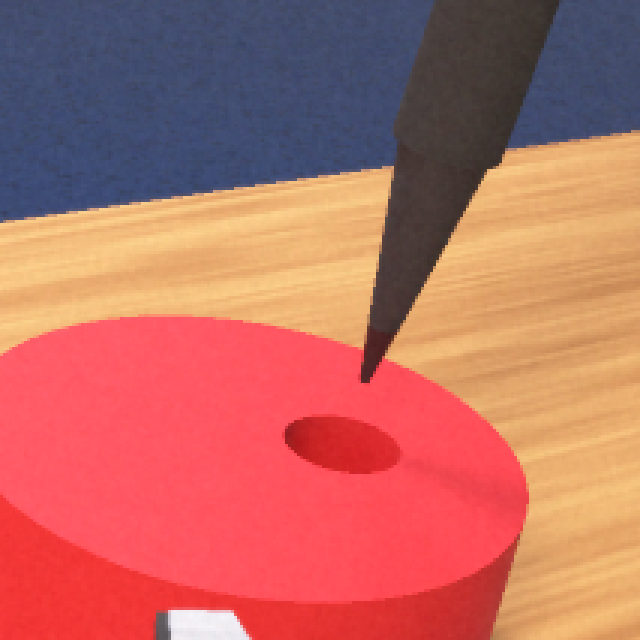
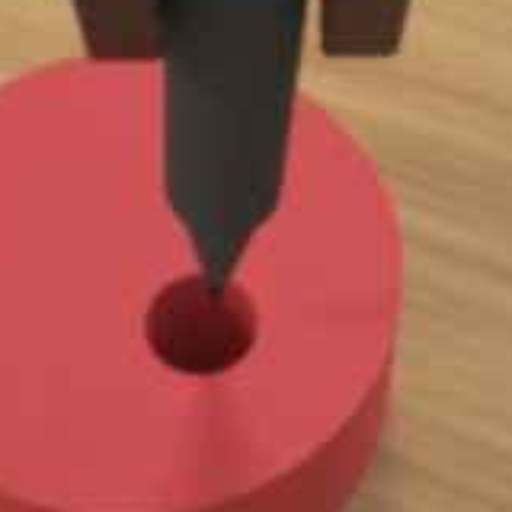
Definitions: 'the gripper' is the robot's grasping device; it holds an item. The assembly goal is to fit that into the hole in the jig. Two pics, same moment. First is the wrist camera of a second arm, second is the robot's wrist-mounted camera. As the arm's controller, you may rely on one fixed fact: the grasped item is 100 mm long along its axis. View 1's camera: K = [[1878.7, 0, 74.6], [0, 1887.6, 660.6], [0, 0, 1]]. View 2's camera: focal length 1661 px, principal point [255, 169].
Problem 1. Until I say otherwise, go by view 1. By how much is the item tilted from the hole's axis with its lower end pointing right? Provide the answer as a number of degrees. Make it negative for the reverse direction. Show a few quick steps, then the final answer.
Lower end at [363, 381]
50 mm back along its center line: [488, 24]
If it were straight, that would be at [446, 16]
The difference has a component of 42.6 px right
At about 8.2 px/mm, that's 42.6 / 8.2 = 5.2 mm
Its upper end leans asin(5.2 / 50) = 6° that way, so its lower end points left
Answer: -6
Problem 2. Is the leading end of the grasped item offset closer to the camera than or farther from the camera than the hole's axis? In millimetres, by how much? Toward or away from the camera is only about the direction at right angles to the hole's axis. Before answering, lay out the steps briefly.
View 1: lower end at [363, 381], hole at [342, 443]
View 2: lower end at [215, 295], hole at [201, 323]
Let g be the gap along the axis, d the offset away from view 1's camera, and s the offset to the right in view 1
s ≈ 1.0 mm
In view 1 it looks 8.9 mm out along the axis: 0.89 g + 0.46 d = 8.9
In view 2 it looks 2.2 mm across the axis (right is positive): 0.96 d + 0.28 s = 2.2
Solving: g = 9.0 mm, d = 2.0 mm
Answer: Farther, 2.0 mm
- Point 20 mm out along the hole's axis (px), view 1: [371, 312]
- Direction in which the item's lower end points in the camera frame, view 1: [-0.22, 0.79, 0.57]
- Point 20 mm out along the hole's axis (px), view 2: [196, 254]
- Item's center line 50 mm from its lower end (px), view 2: [227, 120]
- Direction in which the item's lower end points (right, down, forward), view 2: [-0.05, 0.46, 0.89]
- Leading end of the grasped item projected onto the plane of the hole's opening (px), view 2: [217, 324]
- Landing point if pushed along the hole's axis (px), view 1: [350, 438]
